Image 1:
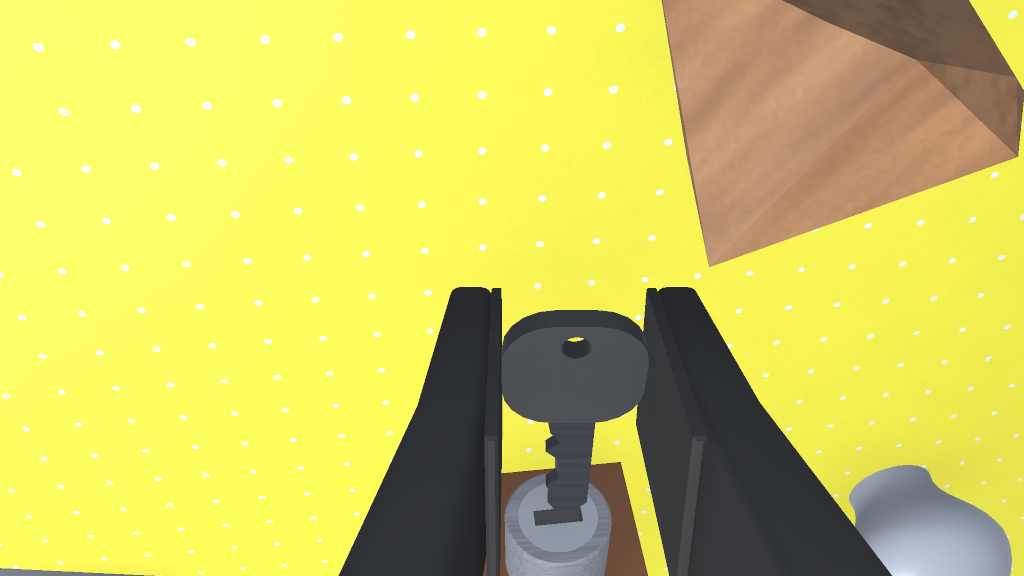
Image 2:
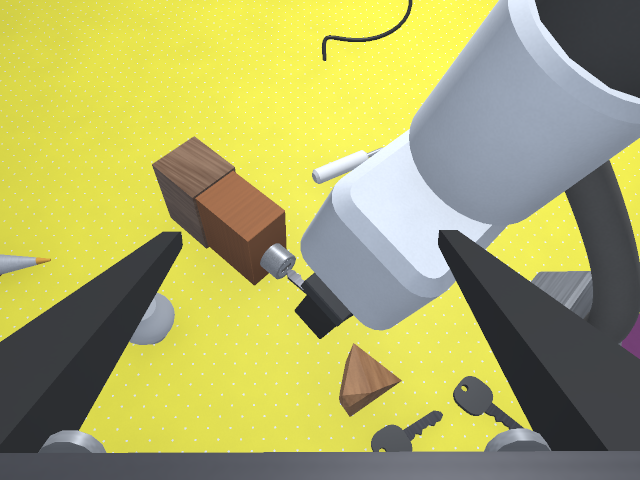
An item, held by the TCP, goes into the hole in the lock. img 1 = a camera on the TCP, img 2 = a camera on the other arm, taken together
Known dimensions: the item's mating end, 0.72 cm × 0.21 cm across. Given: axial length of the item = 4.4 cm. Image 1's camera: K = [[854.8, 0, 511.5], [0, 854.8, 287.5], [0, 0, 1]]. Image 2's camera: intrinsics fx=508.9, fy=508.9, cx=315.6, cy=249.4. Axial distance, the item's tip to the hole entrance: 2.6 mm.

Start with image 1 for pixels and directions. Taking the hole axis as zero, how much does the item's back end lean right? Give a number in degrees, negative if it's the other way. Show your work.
Tip at [563, 507]
30 mm back along its center line: [572, 388]
If it were straight, that would be at [571, 389]
The difference has a component of 1.0 px right
At about 7.13 px/mm, that's 1.0 / 7.13 = 0.1 mm
Its back end leans asin(0.1 / 30) = 0° that way
=> 0
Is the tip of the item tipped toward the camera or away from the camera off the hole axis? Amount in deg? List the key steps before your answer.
Tip at [563, 507]
30 mm back along its center line: [572, 388]
If it were straight, that would be at [571, 389]
The difference has a component of 1.4 px away from the camera
At about 5.48 px/mm, that's 1.4 / 5.48 = 0.3 mm
Its back end leans asin(0.3 / 30) = 1° that way, so its tip points toward the camera
=> Toward, 1°
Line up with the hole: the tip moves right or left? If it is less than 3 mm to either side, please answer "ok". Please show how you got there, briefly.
Tip at [563, 507], hole at [558, 516]
Gap along the axis ≈ 2.6 mm
Pushed straight in, it lands at [562, 515]
Its miss has a component of 4.8 px right
Scale that way ≈ 6.02 px/mm
Offset = 4.8 / 6.02 = 0.8 mm
=> ok
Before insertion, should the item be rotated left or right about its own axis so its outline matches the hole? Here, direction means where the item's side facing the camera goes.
Right
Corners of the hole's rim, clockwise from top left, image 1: [533, 510], [580, 506], [583, 521], [535, 526]
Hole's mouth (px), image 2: [286, 267]
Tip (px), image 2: [288, 271]
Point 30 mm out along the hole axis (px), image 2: [322, 297]
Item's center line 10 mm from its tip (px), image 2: [300, 281]
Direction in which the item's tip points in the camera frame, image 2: [-0.73, -0.58, 0.35]
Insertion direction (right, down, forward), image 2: [-0.74, -0.58, 0.36]
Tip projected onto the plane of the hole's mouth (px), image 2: [285, 268]
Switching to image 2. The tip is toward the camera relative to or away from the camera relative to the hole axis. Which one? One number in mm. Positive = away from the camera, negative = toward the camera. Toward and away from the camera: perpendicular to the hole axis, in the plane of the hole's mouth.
-0.3
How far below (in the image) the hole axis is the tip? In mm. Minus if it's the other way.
0.8
